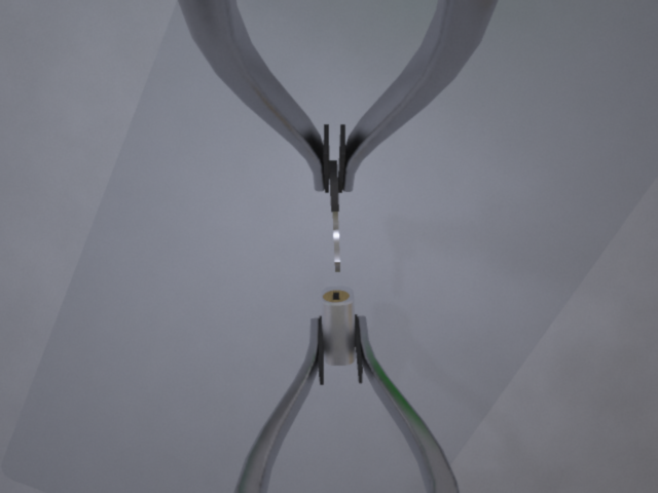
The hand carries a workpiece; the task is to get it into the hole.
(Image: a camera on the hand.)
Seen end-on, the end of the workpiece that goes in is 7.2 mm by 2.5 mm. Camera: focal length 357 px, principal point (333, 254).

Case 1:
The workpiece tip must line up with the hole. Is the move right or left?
left
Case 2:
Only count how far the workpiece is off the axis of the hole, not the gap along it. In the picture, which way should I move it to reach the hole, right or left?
left
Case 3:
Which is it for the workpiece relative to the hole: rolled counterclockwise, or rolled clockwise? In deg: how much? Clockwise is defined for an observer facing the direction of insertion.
Unclear from this view: somewhere between 25° clockwise and 7° counterclockwise. I'd look again from closer, or from another side.
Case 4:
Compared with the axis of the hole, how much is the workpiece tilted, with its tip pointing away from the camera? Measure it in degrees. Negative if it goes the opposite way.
-2
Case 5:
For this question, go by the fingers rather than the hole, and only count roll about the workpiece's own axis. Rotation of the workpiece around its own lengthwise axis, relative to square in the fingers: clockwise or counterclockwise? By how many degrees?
Unclear from this view: probably between 9° clockwise and 23° counterclockwise. A closer look or another angle would help.
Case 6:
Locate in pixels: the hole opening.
(336, 296)
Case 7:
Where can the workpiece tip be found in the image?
(337, 271)
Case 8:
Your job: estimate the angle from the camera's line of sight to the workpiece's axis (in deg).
68°
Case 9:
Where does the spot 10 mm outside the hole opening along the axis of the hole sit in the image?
(335, 277)
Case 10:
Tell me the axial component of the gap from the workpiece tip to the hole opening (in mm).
13 mm
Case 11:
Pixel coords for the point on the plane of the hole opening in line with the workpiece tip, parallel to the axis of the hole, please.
(338, 296)
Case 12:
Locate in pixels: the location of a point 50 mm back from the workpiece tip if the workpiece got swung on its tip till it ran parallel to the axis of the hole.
(333, 165)
